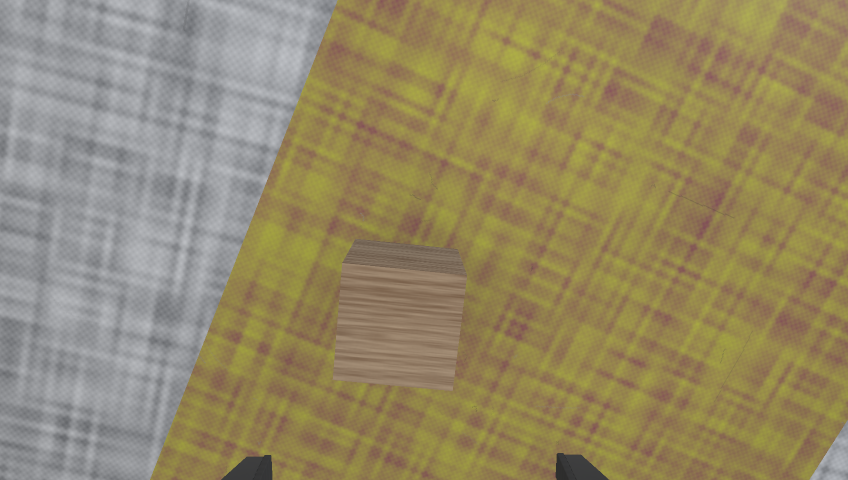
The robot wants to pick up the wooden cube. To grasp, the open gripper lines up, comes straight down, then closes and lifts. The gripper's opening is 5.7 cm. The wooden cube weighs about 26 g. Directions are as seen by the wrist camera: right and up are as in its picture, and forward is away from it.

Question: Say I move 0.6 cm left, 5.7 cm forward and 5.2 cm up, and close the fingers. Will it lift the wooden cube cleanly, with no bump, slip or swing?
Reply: No

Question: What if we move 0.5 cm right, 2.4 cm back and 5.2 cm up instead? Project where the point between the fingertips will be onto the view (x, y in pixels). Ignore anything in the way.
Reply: [444, 200]

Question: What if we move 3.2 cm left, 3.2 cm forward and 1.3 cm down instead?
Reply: [291, 465]
